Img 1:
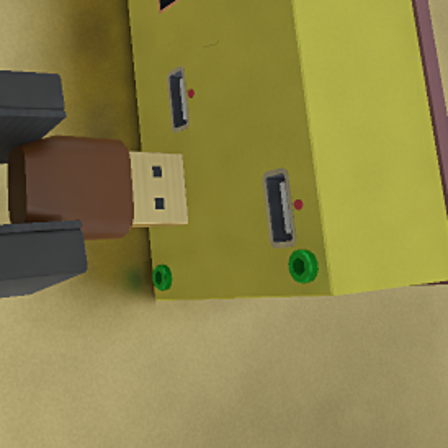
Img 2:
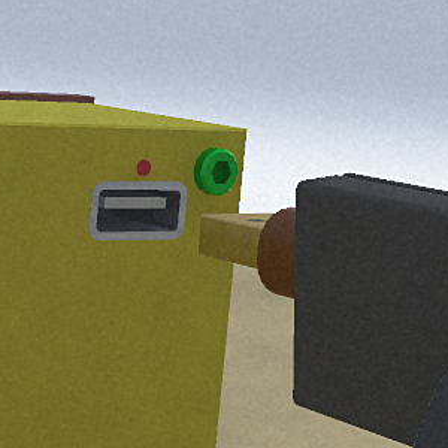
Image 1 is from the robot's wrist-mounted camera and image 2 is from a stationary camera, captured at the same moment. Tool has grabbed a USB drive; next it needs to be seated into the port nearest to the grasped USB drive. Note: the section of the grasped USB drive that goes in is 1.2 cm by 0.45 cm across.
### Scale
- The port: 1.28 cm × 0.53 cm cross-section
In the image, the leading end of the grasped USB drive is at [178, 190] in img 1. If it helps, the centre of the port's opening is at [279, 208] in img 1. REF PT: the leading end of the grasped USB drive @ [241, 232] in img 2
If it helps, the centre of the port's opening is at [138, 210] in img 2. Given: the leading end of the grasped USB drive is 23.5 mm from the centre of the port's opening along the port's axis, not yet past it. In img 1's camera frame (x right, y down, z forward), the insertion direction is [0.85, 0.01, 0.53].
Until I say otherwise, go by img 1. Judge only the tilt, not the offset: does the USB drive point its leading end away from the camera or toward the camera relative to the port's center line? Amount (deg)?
Away, 1 degree

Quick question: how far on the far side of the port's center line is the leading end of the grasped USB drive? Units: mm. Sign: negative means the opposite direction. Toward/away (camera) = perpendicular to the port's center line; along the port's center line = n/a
-0.6

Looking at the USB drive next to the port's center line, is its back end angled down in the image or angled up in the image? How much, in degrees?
Up, 2 degrees
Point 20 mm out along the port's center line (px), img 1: [193, 211]
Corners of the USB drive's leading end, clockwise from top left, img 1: [168, 158], [183, 153], [189, 223], [174, 226]
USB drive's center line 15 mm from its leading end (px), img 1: [102, 188]
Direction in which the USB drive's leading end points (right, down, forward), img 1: [0.84, 0.04, 0.54]
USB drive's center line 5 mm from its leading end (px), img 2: [270, 239]
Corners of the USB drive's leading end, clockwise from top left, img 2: [199, 214], [284, 212], [281, 251], [196, 254]
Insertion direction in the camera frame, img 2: [-0.50, -0.15, 0.85]
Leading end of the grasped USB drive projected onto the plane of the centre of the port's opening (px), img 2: [116, 202]
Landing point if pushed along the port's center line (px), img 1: [280, 188]
